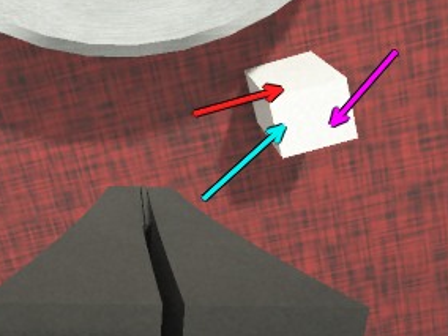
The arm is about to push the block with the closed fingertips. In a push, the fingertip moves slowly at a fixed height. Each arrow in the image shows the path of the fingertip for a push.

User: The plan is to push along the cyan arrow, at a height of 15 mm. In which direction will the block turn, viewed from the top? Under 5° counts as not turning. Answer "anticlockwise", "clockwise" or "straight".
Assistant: anticlockwise
